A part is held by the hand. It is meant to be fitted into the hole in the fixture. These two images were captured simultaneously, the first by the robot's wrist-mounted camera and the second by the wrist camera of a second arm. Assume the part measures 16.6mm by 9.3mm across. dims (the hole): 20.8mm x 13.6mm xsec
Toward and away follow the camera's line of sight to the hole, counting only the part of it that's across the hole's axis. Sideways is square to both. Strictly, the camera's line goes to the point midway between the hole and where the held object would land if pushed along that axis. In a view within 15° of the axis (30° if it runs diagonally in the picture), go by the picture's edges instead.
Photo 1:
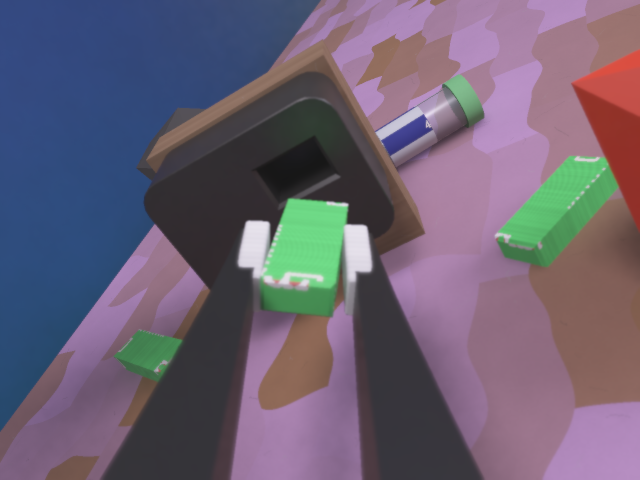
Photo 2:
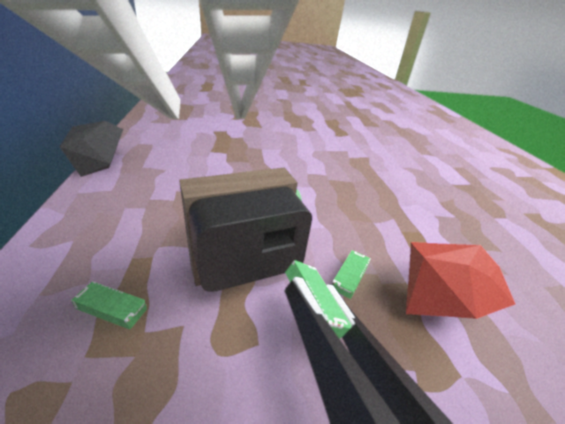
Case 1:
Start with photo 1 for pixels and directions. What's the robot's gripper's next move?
Swing the part's rear end 6.6° right and 2.3° away from the camera, pivoting on its leading end. Roll it 32.8° counterclockwise, as seen from its rear end. Move the part 7 mm left and 3 mm towards the camera. Then slide it straight in.
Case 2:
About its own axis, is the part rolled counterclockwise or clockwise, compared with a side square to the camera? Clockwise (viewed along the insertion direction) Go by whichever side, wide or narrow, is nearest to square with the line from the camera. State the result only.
Counterclockwise
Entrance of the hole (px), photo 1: [295, 173]
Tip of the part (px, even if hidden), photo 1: [317, 214]
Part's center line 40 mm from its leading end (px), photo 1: [298, 291]
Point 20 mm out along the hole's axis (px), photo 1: [293, 203]
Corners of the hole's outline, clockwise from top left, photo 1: [255, 172], [313, 140], [335, 175], [279, 205]
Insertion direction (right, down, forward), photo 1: [0.00, -0.52, 0.86]
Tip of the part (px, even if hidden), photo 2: [299, 269]
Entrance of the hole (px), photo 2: [280, 239]
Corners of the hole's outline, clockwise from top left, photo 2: [264, 234], [296, 227], [294, 244], [263, 251]
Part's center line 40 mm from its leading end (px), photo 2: [331, 325]
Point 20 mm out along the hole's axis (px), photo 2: [293, 262]
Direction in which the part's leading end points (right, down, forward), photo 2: [-0.33, -0.51, 0.80]
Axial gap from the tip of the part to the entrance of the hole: 21 mm
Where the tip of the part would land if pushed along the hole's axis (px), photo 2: [285, 245]
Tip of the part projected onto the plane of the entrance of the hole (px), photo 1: [317, 182]
